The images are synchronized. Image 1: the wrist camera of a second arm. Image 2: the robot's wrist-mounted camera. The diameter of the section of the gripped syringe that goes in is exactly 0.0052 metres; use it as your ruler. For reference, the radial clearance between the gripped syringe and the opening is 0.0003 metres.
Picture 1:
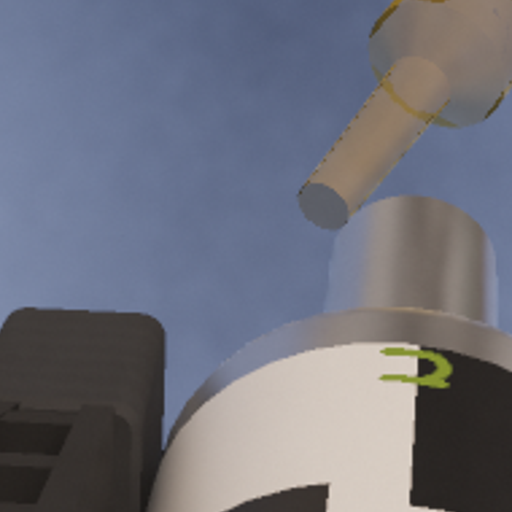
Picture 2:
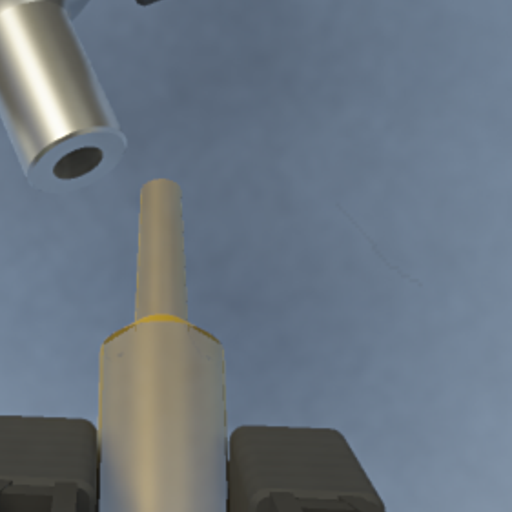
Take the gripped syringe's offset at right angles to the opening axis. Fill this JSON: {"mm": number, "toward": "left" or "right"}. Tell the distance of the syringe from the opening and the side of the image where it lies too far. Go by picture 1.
{"mm": 6.8, "toward": "left"}
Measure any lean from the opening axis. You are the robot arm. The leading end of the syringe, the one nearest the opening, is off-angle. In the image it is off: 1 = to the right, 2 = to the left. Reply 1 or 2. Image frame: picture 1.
2
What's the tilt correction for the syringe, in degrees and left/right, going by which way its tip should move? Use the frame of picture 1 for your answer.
21° right
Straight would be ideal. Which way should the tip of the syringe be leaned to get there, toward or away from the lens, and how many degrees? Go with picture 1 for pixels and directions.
Toward the lens, 10°
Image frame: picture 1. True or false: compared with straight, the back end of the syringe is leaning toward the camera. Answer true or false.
true
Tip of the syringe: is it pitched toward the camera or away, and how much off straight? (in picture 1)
Away, 10°
